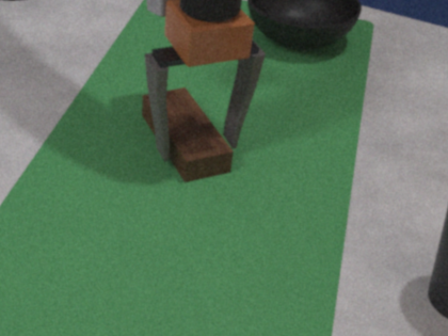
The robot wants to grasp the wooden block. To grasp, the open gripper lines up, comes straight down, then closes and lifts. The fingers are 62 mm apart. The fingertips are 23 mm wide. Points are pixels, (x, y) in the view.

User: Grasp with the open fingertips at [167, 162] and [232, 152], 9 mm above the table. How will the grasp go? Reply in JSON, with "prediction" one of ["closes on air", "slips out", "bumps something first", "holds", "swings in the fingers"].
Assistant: {"prediction": "holds"}
